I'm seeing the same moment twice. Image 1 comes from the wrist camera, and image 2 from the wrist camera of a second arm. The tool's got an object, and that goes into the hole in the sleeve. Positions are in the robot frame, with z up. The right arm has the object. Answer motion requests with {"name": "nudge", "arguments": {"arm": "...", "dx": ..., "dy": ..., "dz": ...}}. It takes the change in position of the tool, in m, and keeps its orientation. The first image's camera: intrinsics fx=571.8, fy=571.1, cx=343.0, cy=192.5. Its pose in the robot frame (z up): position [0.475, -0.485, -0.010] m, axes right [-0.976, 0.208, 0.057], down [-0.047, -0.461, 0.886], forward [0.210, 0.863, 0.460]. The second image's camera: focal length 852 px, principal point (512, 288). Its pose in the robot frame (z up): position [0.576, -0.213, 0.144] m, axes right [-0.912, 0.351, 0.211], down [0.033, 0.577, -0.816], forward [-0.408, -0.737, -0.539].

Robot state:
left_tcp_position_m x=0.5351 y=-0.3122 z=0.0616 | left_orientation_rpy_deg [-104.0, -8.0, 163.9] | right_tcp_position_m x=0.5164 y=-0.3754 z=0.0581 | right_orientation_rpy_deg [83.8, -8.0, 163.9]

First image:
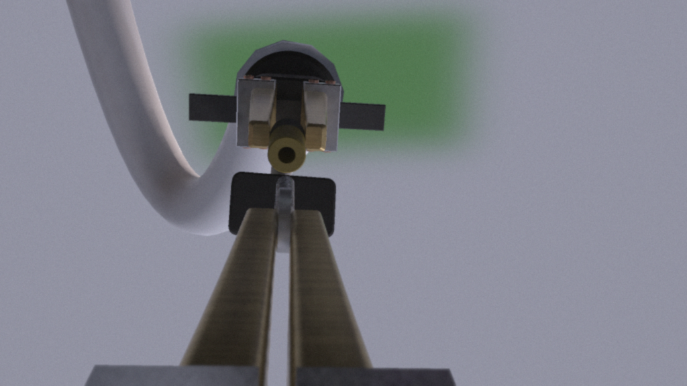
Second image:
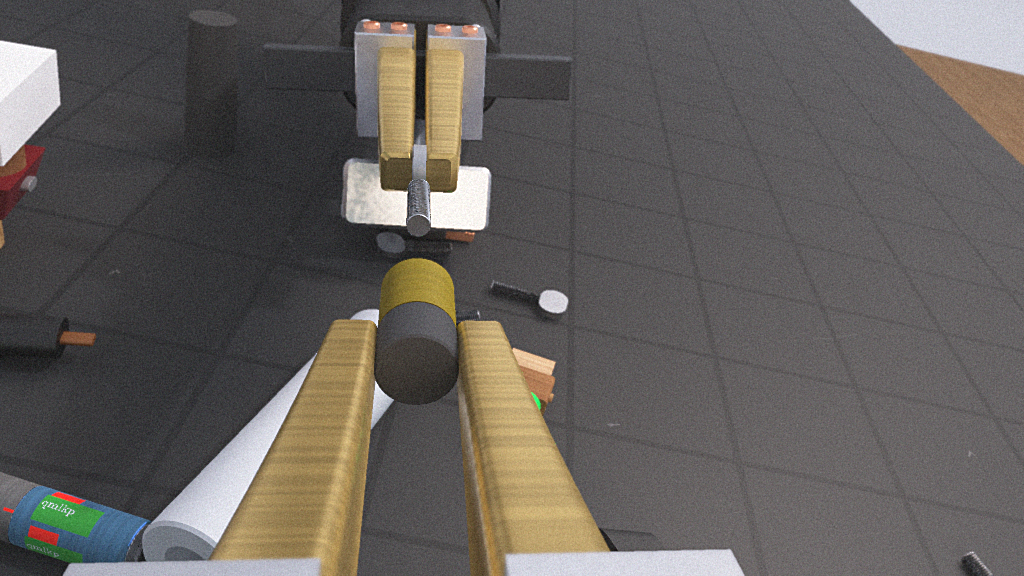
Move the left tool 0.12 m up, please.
{"name": "nudge", "arguments": {"arm": "left", "dx": 0.0000, "dy": 0.0000, "dz": 0.1200}}
